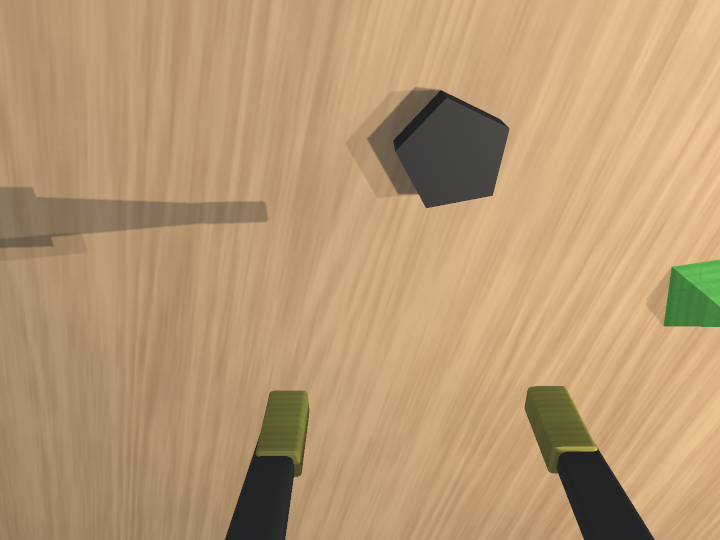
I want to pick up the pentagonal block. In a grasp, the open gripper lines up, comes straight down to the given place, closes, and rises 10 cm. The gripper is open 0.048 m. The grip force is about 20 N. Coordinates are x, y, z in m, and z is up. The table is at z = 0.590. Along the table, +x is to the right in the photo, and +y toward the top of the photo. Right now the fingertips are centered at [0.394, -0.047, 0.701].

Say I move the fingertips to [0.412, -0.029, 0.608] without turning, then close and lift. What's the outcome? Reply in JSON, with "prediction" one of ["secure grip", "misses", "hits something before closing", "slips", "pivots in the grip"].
{"prediction": "misses"}
